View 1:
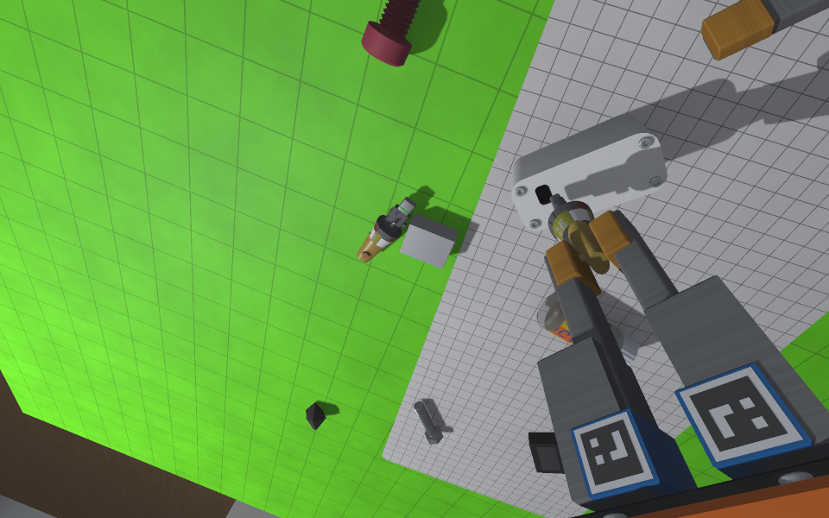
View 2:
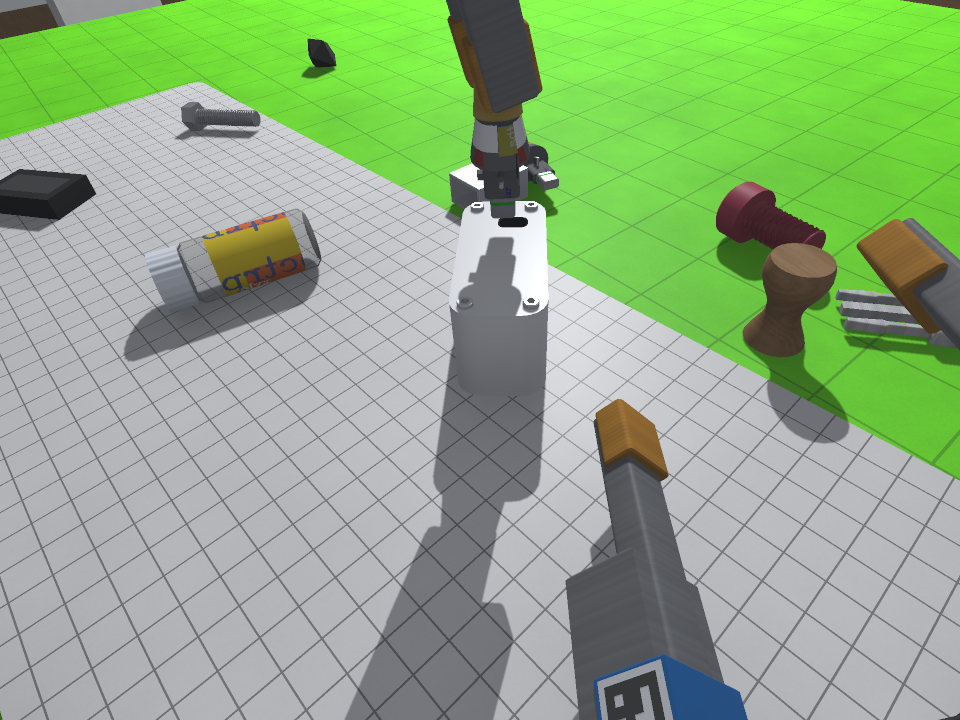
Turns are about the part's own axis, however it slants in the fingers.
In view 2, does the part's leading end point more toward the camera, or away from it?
Away

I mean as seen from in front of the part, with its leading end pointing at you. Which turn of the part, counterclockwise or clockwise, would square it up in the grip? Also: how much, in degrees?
Clockwise, 16°
